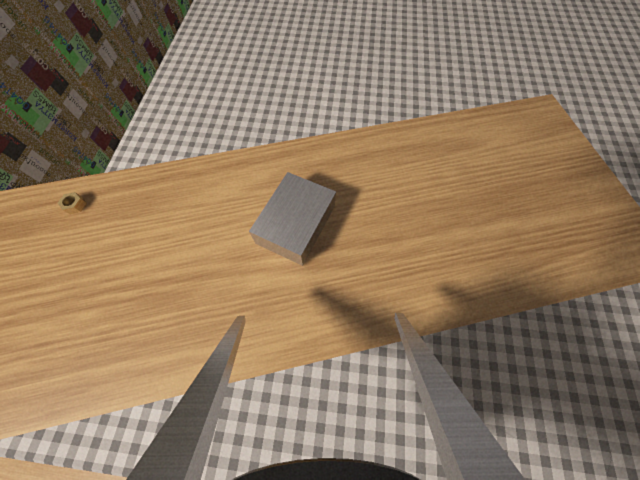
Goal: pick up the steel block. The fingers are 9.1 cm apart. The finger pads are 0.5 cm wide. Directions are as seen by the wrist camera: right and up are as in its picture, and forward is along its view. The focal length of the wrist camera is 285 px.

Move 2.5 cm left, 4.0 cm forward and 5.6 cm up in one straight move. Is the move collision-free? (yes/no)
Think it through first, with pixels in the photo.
Path of the gripper's tip: [320, 316] to [286, 227]
Height above the table: 4.2 cm to 2.8 cm
Nothing is in the way.
Answer: yes
